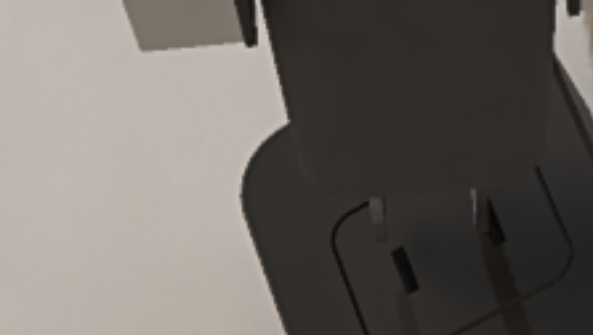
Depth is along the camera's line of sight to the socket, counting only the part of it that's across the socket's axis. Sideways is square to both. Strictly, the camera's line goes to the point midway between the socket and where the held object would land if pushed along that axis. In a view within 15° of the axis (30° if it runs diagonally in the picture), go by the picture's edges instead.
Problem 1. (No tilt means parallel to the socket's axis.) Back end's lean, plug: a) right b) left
a

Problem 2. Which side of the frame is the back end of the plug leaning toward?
Right

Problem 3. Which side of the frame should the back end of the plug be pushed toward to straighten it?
Left

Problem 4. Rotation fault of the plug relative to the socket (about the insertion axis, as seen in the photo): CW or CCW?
CW

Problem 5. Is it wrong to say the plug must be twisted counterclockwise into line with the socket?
No

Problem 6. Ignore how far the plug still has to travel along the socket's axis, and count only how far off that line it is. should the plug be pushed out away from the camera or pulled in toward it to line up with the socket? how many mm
pulled in toward the camera, 3.3 mm

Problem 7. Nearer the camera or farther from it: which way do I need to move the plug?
Nearer the camera.

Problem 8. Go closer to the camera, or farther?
Closer.
